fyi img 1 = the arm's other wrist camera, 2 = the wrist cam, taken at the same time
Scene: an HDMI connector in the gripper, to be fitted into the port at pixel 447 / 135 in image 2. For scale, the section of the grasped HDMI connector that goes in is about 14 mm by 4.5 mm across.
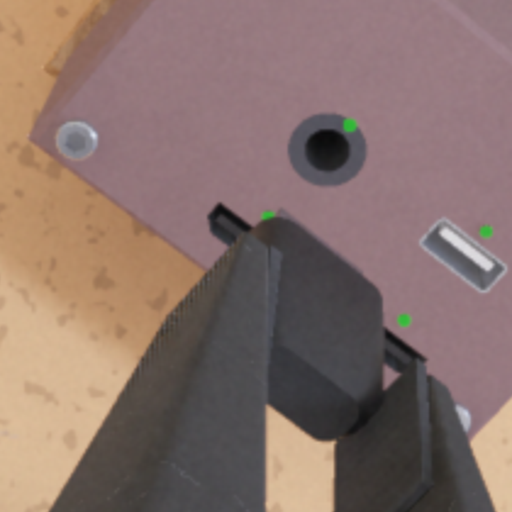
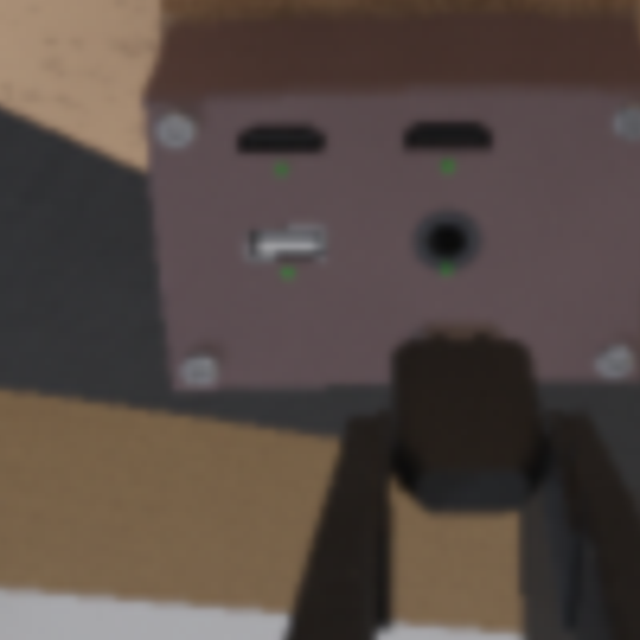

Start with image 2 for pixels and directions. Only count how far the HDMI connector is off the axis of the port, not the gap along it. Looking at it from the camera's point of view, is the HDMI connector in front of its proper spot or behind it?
behind

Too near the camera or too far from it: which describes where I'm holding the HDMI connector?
Too far from it.
